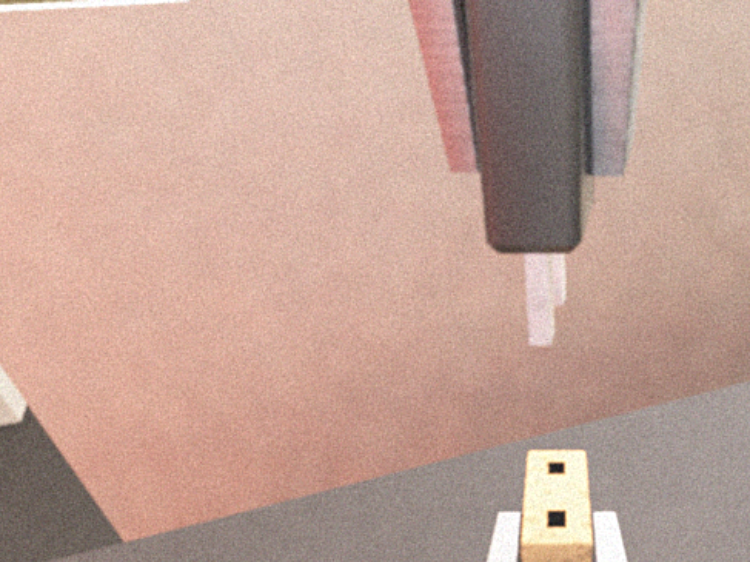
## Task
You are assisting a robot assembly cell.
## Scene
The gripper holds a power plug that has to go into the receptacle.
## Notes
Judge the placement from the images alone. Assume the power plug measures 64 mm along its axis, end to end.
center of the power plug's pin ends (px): (549, 320)
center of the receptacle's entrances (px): (556, 491)
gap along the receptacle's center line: 42.8 mm
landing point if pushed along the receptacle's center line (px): (550, 494)
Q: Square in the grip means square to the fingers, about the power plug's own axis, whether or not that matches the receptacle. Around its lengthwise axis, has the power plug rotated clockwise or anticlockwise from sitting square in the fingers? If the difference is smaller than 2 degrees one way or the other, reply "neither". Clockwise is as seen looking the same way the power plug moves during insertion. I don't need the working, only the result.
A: anticlockwise
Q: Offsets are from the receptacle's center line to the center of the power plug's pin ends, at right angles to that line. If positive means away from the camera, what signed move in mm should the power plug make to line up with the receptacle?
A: +1.2 mm
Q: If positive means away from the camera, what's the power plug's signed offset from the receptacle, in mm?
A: -1.2 mm
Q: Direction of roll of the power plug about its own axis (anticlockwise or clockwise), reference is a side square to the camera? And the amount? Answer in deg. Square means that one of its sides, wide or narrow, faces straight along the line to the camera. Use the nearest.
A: clockwise, 8 degrees
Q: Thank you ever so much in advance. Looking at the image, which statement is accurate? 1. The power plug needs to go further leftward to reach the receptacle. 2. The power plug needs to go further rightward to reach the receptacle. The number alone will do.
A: 2
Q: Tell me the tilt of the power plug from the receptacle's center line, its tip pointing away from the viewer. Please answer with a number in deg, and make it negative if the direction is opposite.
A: 2
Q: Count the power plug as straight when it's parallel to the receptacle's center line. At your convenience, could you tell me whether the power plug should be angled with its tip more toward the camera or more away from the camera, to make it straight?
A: Toward
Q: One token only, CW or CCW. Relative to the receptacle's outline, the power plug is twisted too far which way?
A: CW
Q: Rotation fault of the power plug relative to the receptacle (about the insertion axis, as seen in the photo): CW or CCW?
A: CW
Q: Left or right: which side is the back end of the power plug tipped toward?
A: Left
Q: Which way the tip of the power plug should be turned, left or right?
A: It should be turned to the left.
